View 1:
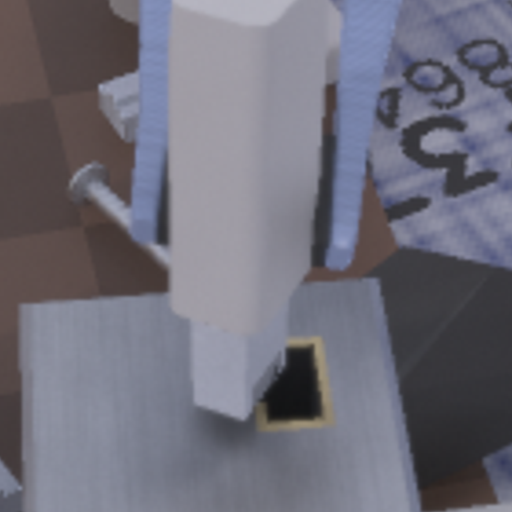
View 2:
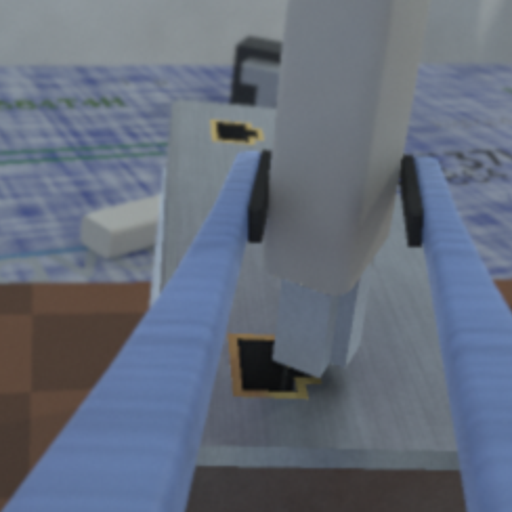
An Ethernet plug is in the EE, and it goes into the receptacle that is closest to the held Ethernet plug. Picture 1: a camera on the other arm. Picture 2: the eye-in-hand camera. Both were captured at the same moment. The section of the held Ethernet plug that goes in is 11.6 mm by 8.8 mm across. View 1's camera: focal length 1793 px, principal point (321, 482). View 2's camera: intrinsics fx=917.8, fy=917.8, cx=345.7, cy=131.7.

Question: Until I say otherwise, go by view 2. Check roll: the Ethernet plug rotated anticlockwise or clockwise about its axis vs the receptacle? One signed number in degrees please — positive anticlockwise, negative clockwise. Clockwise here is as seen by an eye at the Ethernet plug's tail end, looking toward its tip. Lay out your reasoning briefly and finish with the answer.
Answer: Across its tip, its midline runs from (284, 332) to (344, 355)
Matched to the receptacle, that would run from (281, 343) to (346, 343)
So it's rolled about 31° clockwise
Answer: -31

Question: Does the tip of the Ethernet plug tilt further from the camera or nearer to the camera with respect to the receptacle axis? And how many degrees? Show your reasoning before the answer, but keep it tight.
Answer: If it were straight, the Ethernet plug would be seen about 59° from end-on
It's seen about 50° from end-on
Its tail end leans 59 - 50 = 9° nearer to the camera, so its tip points further from the camera
Answer: Further, 9°

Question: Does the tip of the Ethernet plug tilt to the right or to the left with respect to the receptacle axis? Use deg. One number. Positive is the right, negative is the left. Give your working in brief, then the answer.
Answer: Tip at (314, 343)
30 mm back along its center line: (341, 146)
If it were straight, that would be at (349, 131)
The difference has a component of 6.1 px to the left
At about 8.32 px/mm, that's 6.1 / 8.32 = 0.7 mm
Its tail end leans asin(0.7 / 30) = 1° that way, so its tip points to the right
Answer: 1

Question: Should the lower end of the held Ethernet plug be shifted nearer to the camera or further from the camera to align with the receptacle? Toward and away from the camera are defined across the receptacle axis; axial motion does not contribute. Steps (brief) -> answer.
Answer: View 2: tip at (314, 343), receptacle at (266, 364)
View 1: tip at (240, 385), receptacle at (290, 383)
Let g be the gap along the axis, d the offset away from view 2's camera, and s the offset to the right in view 2
s ≈ 5.8 mm
In view 2 it looks 3.5 mm out along the axis: 0.84 g + 0.54 d - 0.02 s = 3.5
In view 1 it looks -0.2 mm out along the axis: 0.65 g - 0.76 d + 0.07 s = -0.2
Solving: g = 2.4 mm, d = 2.9 mm
Answer: Nearer
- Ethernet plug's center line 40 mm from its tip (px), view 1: (248, 97)
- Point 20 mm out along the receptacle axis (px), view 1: (291, 269)
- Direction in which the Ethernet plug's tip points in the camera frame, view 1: [-0.05, 0.72, 0.69]
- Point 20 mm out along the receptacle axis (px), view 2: (286, 225)
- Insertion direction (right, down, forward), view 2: [-0.15, 0.94, 0.31]
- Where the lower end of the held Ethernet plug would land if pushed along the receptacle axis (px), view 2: (311, 359)
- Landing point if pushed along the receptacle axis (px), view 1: (240, 398)
